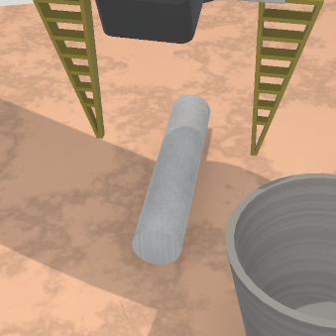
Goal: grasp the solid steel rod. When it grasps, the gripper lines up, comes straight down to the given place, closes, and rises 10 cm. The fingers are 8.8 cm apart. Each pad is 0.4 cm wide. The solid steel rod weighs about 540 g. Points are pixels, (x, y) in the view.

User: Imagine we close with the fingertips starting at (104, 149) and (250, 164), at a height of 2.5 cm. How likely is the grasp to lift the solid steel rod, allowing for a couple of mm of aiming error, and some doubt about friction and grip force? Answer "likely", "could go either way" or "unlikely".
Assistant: unlikely
